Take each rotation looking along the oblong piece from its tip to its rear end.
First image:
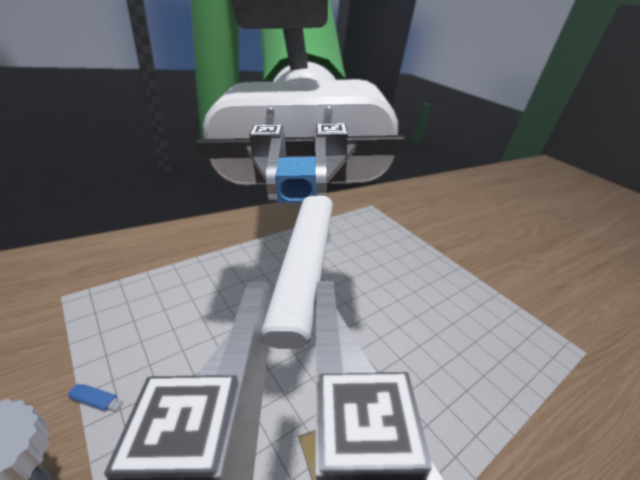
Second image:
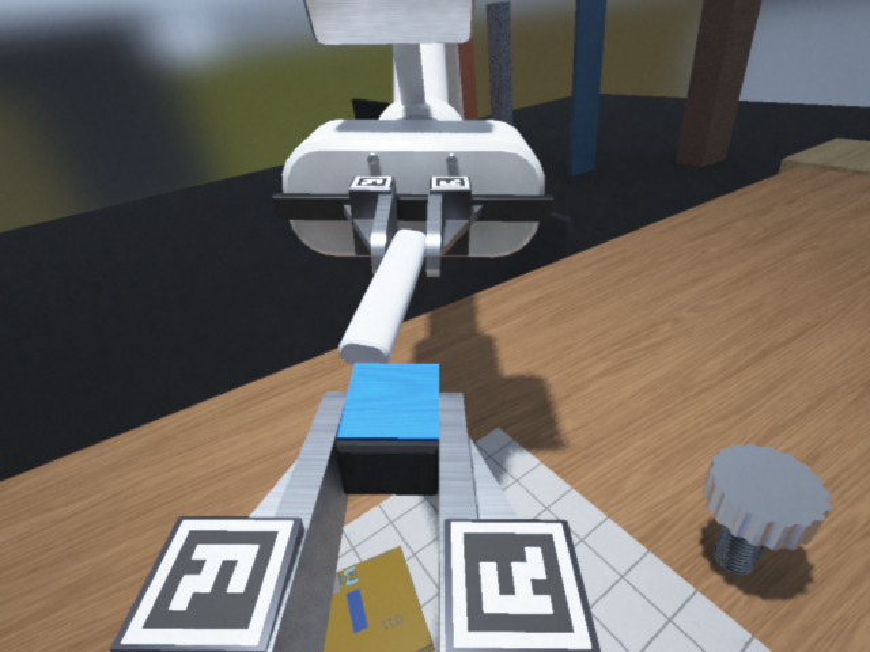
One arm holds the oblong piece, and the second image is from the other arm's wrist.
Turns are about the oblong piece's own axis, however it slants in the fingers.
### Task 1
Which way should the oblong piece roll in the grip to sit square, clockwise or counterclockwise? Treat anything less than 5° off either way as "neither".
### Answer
counterclockwise
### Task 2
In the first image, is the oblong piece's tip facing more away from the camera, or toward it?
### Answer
away
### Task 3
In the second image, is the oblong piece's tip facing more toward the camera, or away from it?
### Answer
toward
